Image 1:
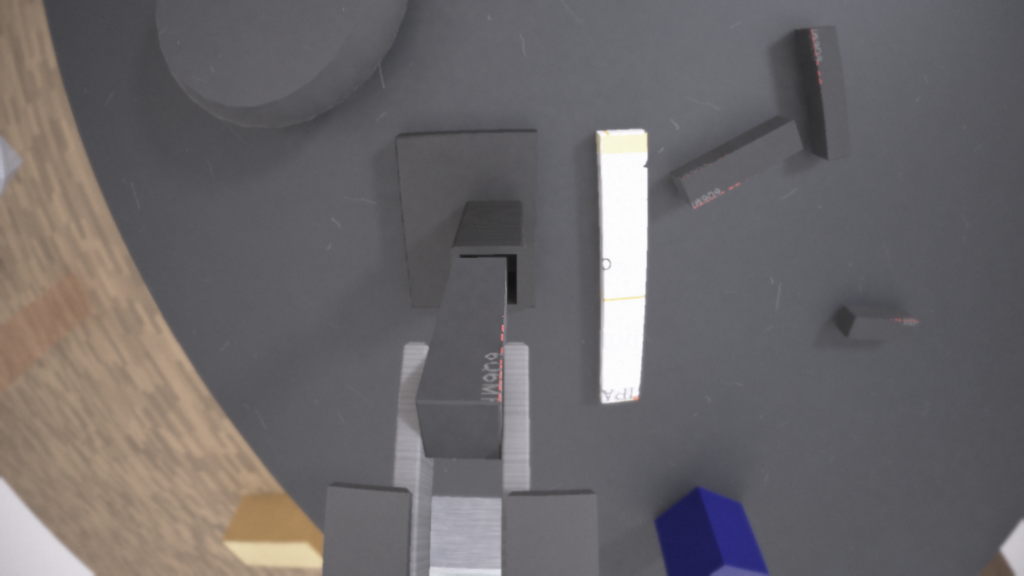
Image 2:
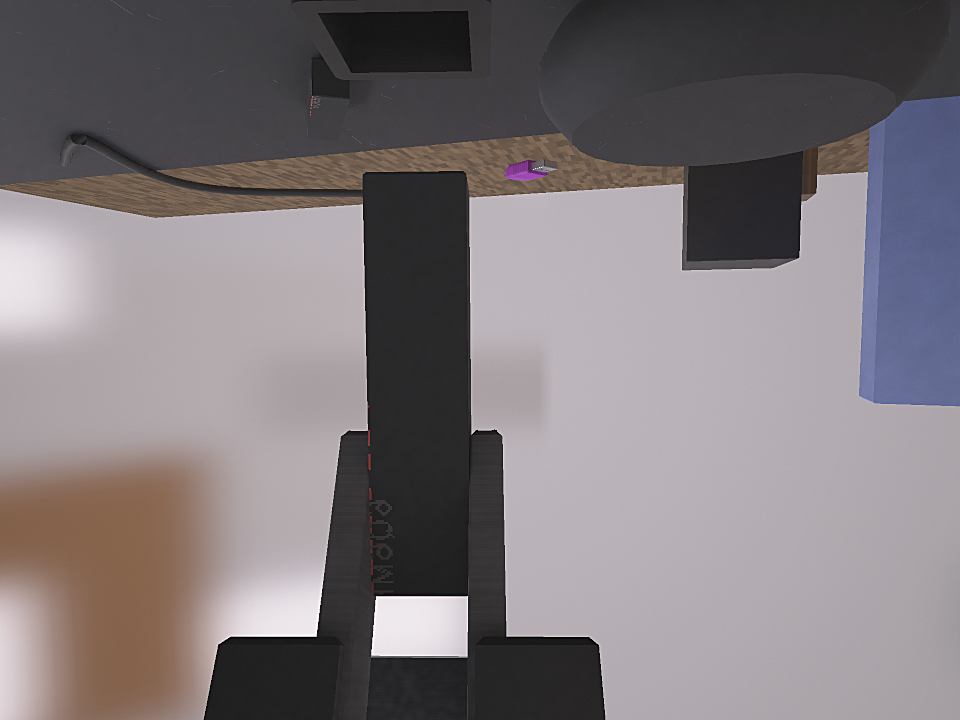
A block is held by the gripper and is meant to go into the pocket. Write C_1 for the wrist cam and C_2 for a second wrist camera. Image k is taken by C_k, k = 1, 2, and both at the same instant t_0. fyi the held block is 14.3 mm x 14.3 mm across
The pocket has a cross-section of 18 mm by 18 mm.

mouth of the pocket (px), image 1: (489, 280)
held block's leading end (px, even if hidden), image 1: (481, 280)
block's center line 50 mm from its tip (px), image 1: (465, 394)
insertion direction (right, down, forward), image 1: [0.01, -0.45, 0.89]
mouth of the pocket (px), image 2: (403, 45)
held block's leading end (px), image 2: (419, 181)
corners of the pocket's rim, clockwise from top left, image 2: (317, 12), (468, 10), (471, 71), (351, 72)
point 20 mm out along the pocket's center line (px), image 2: (405, 196)
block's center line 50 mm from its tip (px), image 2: (424, 509)
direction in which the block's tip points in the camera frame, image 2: [-0.01, -1.00, -0.08]
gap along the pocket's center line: 16.3 mm
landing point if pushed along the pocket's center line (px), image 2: (418, 69)
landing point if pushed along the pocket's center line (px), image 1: (484, 257)
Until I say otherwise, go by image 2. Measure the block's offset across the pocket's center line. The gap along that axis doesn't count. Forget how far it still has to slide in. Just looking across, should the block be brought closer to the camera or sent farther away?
closer
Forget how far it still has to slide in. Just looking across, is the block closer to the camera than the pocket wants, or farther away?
farther away
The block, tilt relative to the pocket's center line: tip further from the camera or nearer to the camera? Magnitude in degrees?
0°
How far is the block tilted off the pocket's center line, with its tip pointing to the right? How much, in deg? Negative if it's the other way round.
0
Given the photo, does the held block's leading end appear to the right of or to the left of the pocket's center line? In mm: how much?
right, 2.1 mm
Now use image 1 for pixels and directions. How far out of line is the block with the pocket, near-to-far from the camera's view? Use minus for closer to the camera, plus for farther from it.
-7.7 mm
